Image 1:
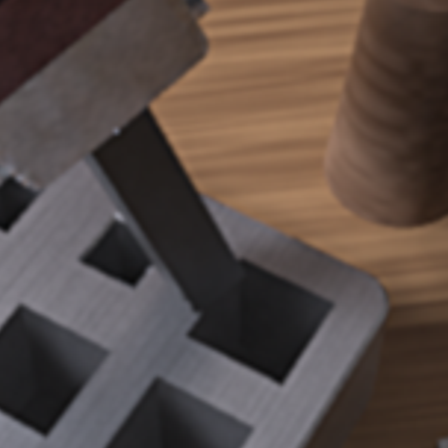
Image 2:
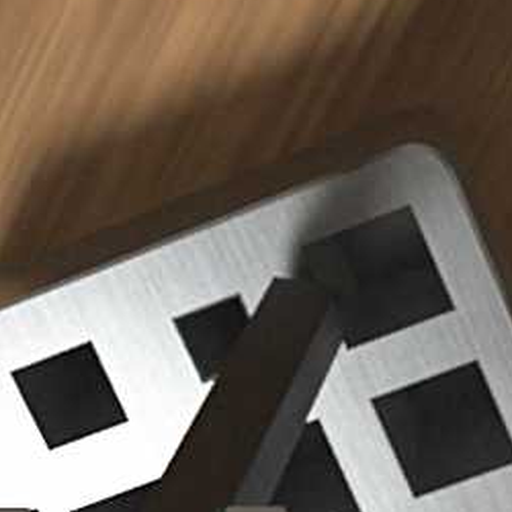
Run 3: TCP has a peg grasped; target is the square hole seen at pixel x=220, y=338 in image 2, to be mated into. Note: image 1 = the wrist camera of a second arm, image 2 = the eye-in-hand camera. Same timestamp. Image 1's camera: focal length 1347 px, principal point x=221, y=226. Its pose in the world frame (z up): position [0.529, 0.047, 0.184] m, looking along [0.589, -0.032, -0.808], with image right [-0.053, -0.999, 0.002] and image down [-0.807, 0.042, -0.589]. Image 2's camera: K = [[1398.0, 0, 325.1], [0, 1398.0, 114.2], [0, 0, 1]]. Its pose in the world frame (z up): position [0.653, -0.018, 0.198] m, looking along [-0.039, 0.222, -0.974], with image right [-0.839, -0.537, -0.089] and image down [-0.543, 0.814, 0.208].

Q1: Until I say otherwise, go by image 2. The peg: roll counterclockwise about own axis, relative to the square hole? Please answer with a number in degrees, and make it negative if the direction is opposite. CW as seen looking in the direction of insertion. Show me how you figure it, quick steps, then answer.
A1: Across its tip, its midline runs from x=275, y=304 to x=341, y=313
Matched to the square hole, that would run from x=279, y=316 to x=338, y=301
So it's rolled about 24° clockwise
Final answer: -24
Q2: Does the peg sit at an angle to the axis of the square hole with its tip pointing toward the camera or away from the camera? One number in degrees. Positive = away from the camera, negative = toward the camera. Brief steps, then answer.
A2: If it were straight, the peg would be seen about 21° from end-on
It's seen about 39° from end-on
Its rear end leans 39 - 21 = 18° away from the camera, so its tip points toward the camera
Final answer: -18
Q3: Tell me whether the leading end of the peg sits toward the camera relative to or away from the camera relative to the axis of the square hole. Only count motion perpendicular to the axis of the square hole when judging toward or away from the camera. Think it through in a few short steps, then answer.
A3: Image 2: tip at x=308, y=309, square hole at x=220, y=338
Image 1: tip at x=204, y=276, square hole at x=124, y=250
Let g be the gap along the axis, d the offset away from image 2's camera, and s the offset to the right in image 2
s ≈ 9.4 mm
In image 2 it looks -7.9 mm out along the axis: 0.39 g + 0.92 d - 0.06 s = -7.9
In image 1 it looks -4.6 mm out along the axis: 0.58 g - 0.13 d - 0.81 s = -4.6
Solving: g = 3.1 mm, d = -9.3 mm
Final answer: Toward
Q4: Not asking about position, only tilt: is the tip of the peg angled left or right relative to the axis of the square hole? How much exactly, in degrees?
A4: Right, 6°
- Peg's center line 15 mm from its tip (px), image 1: x=165, y=214
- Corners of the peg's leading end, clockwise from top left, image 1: x=162, y=277, x=211, y=238, x=246, y=274, x=196, y=314
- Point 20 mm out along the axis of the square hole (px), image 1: x=116, y=163
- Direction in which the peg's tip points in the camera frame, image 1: [0.32, 0.56, 0.76]
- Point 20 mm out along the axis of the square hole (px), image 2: x=193, y=400
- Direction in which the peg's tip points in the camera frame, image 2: [0.28, -0.45, 0.85]
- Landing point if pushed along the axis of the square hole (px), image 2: x=310, y=301
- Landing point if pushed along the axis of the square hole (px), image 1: x=204, y=288
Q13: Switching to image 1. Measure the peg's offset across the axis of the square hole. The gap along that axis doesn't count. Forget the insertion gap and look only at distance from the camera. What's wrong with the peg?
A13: Too close to the camera.
